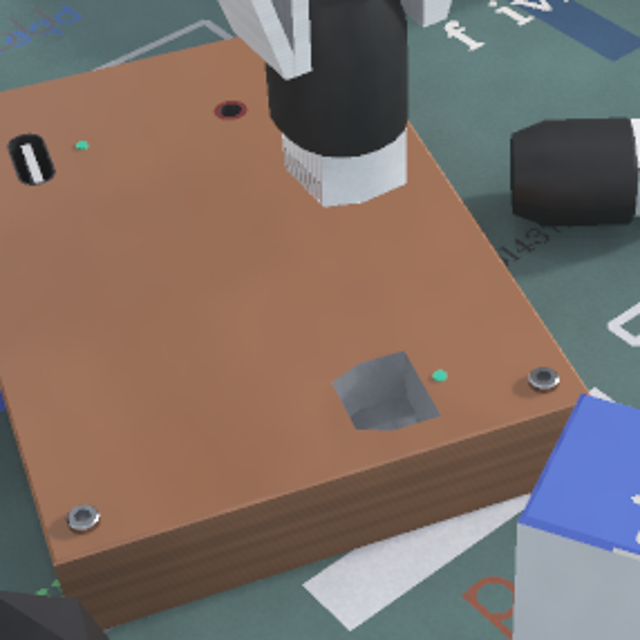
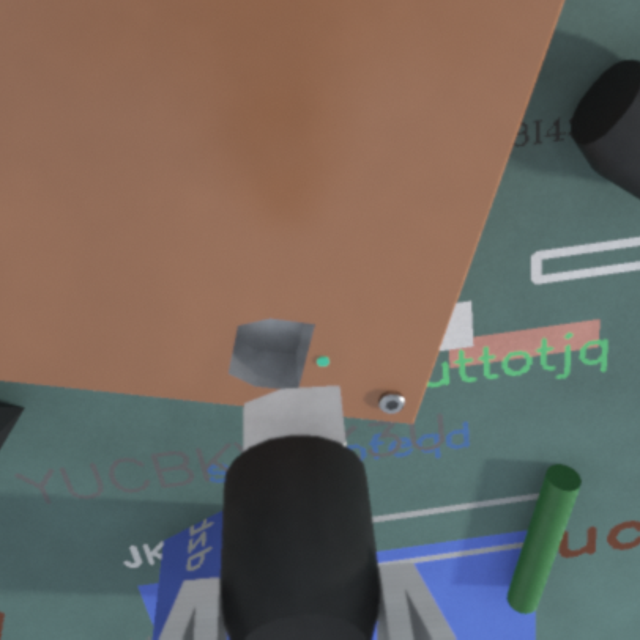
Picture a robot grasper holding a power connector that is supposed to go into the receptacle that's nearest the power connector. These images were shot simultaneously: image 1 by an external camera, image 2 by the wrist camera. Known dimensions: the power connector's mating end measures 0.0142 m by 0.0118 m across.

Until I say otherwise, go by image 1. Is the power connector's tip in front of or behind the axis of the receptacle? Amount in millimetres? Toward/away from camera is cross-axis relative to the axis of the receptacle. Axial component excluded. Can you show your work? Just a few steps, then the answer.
Image 1: tip at (341, 172), receptacle at (383, 394)
Image 2: tip at (293, 427), receptacle at (269, 354)
Let g be the gap along the axis, d the offset away from image 1's camera, and s the offset to the right in image 1
s ≈ -3.8 mm
In image 1 it looks 30.3 mm out along the axis: 0.7 g + 0.71 d + 0.01 s = 30.3
In image 2 it looks 9.3 mm out along the axis: 0.65 g - 0.67 d + 0.36 s = 9.3
Solving: g = 30.0 mm, d = 13.2 mm
=> Behind, 13.2 mm
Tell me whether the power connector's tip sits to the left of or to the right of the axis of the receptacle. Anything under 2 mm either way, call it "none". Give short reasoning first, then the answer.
Tip at (341, 172), receptacle at (383, 394)
Gap along the axis ≈ 29.9 mm
Pushed straight in, it lands at (353, 333)
Its miss has a component of 26.0 px to the left
Scale that way ≈ 6.79 px/mm
Offset = 26.0 / 6.79 = 3.8 mm
=> Left
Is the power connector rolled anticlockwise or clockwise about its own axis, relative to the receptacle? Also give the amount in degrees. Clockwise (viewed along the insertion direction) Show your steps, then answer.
Across its tip, its midline runs from (304, 188) to (377, 157)
Matched to the receptacle, that would run from (300, 182) to (381, 162)
So it's rolled about 13° anticlockwise
=> Anticlockwise, 13 deg
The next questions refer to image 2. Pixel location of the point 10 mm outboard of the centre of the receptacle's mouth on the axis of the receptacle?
(270, 396)
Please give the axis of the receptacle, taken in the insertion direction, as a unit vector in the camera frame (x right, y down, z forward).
[-0.08, -0.53, 0.84]
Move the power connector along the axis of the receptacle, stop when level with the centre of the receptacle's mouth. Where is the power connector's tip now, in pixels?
(287, 287)
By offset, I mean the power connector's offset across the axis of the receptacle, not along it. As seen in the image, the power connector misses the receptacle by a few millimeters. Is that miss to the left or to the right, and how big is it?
To the right, 3.1 mm
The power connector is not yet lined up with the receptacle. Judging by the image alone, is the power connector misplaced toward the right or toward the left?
Toward the right
